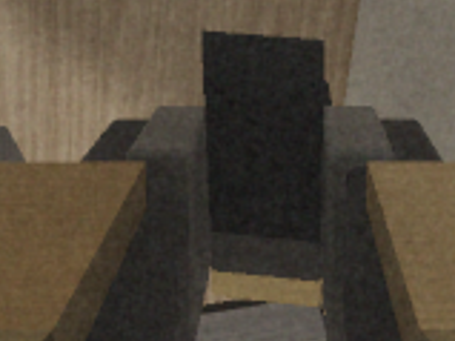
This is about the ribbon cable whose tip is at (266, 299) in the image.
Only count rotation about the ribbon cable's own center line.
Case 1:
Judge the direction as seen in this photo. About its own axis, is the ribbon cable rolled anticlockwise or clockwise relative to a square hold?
Clockwise
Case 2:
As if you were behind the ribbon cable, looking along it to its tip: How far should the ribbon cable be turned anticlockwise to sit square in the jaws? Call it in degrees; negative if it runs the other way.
9
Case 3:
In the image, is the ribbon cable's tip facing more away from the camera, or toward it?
Away
